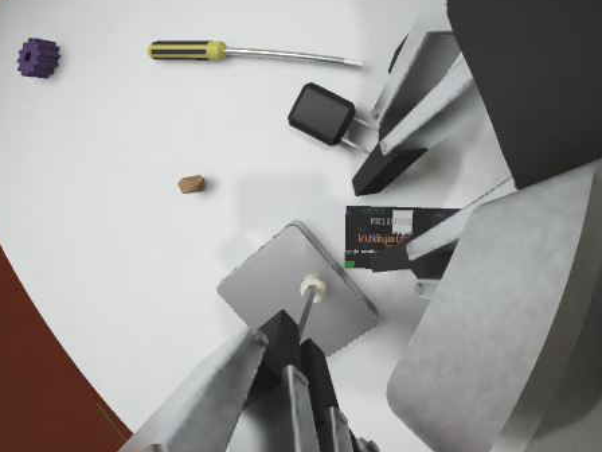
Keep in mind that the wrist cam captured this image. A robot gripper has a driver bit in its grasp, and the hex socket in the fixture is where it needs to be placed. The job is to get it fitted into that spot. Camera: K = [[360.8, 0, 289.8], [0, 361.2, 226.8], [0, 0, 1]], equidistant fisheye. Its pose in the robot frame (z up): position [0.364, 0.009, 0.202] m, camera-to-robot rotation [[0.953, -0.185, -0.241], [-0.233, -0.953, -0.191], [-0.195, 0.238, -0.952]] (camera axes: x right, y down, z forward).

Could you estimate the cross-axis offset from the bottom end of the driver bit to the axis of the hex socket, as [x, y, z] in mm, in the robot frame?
[-0.1, -2.9, 0.0]
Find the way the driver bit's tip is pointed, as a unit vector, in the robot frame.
[0.00, 0.00, -1.00]
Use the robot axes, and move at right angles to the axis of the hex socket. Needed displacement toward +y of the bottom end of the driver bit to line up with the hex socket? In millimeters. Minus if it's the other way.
-2.9
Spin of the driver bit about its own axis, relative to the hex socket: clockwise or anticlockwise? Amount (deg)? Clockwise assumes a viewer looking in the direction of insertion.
Hard to tell from this view: probably between 12° clockwise and 17° anticlockwise. I'd look again from closer, or from another side.
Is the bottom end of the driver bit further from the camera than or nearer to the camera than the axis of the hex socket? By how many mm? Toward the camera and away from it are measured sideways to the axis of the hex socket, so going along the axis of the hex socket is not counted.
nearer, 2.6 mm
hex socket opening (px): (313, 290)
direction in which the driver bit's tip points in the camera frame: [0.19, -0.24, 0.95]
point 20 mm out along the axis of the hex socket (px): (307, 306)
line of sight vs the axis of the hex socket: 25°
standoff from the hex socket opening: 10.0 mm
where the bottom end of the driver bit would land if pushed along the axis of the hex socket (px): (312, 286)
